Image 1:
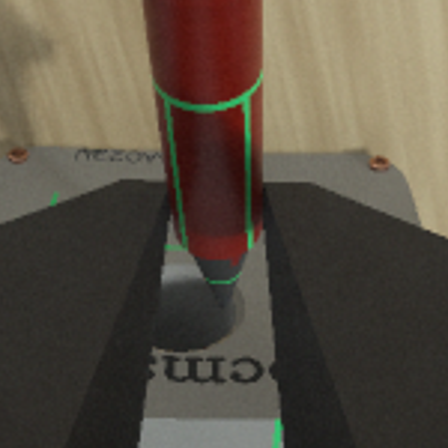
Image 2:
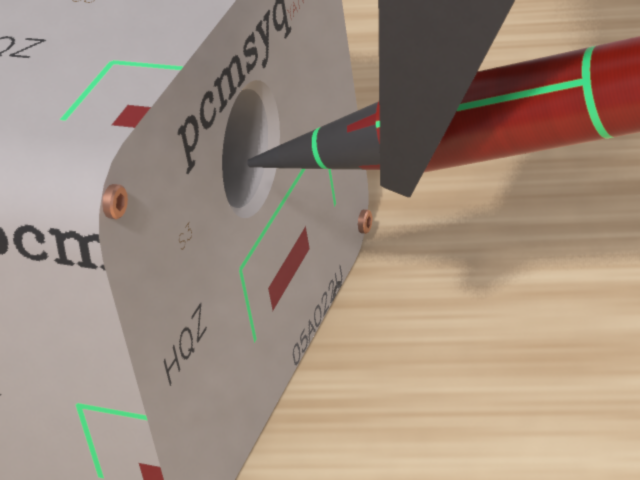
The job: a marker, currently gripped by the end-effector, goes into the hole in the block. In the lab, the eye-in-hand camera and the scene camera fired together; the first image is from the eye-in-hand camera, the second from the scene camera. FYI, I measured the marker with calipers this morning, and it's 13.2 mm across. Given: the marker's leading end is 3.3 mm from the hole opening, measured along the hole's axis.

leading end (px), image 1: (223, 305)
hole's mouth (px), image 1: (180, 306)
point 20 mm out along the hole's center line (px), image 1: (179, 221)
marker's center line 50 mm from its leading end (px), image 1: (210, 119)
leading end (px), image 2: (249, 163)
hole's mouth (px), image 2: (252, 149)
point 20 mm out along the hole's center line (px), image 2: (365, 161)
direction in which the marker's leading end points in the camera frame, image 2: [-0.86, 0.15, 0.48]
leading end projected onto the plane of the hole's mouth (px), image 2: (230, 161)
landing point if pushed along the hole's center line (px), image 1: (223, 318)

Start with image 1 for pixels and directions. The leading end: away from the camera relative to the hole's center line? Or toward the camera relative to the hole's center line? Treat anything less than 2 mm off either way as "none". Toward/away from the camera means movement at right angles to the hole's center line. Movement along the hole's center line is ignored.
toward

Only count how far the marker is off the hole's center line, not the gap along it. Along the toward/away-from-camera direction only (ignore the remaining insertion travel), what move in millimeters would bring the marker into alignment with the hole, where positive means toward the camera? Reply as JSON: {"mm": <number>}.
{"mm": -3.1}

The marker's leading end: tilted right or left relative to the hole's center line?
right

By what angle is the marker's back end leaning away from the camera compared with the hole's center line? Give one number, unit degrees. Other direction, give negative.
-17

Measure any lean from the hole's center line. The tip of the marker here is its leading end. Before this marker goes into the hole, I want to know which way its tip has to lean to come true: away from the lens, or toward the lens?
Toward the lens
